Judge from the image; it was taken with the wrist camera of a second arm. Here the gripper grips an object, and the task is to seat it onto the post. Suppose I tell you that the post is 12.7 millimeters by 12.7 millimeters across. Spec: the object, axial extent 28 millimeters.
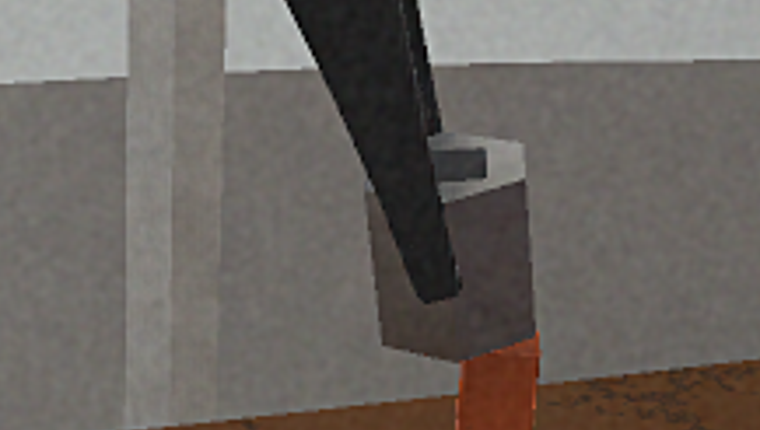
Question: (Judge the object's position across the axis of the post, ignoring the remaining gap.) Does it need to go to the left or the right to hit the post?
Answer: right
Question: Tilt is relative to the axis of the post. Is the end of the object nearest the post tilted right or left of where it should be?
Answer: right
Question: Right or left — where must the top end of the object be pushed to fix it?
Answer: It must be pushed to the right.
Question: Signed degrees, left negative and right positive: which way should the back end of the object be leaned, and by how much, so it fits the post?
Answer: +8°
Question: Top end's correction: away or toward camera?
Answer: away
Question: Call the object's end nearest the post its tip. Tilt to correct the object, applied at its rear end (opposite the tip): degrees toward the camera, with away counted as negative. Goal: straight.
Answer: -9°
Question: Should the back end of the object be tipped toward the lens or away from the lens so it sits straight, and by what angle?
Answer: Away from the lens, 9°
